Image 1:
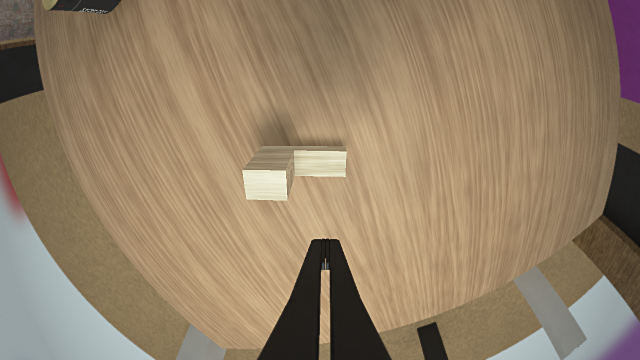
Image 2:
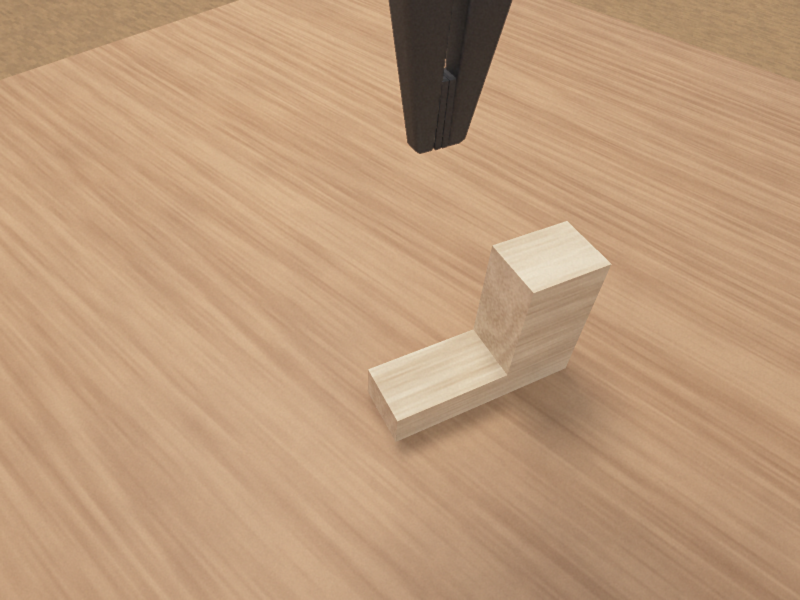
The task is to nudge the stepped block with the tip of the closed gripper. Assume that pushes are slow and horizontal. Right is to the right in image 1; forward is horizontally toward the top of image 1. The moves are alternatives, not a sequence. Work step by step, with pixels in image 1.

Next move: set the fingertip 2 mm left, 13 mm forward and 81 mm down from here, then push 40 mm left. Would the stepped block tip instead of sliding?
Center of mass: (286, 167)
Path: (323, 174) to (281, 173)
The push is 45 mm up, and the edge of the base is 31 mm past the center of mass.
Tipping takes table friction over about 0.7, and most tables have less.
Answer: No.

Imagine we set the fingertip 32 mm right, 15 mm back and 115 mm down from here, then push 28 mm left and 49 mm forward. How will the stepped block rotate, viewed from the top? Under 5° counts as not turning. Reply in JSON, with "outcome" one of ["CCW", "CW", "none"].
Center of mass: (286, 167)
Path: (354, 185) to (330, 141)
Looking along the push, its line passes 49 mm right of the center of mass.
Pushing on the right turns it counterclockwise.
Answer: {"outcome": "CCW"}

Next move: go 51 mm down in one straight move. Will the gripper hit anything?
Path of the gripper's tip: (325, 241) to (325, 202)
Height above the table: 126 mm to 75 mm
Nothing is in the way.
Answer: No.
